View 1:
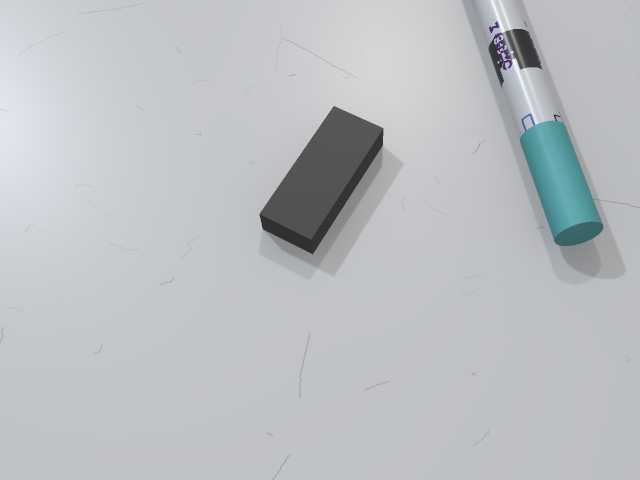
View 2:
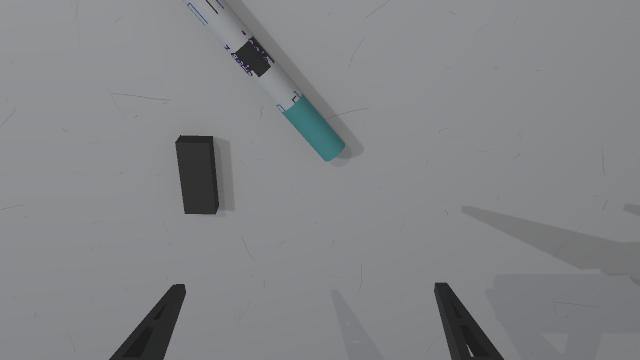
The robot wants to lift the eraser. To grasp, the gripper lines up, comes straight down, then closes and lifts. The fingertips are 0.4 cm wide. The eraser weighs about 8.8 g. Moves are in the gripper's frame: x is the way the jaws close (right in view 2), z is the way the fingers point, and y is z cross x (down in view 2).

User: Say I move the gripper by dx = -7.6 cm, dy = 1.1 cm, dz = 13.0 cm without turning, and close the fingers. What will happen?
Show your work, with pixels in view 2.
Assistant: Open fingertips: (122, 160) and (266, 158)
Their height above the table: 0.5 cm
Way in: clear.
The fingers overlap it by 0.6 cm from their tips.
Width at the pads: 1.9 cm
Once gripped, the pads press on it head-on.
Weight: about 8.8 g
Center of mass: (198, 175), 1.1 cm horizontally from the middle of where it's gripped
The pads can hold that.
Answer: It's held firmly, and lifts cleanly.

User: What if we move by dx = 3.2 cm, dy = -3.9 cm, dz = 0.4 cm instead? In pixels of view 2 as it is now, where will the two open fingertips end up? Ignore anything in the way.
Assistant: (267, 188) and (542, 185)

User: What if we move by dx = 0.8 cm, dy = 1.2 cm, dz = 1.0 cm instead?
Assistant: (216, 295) and (447, 294)

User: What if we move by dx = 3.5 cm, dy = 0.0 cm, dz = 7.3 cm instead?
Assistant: (293, 189) and (475, 187)
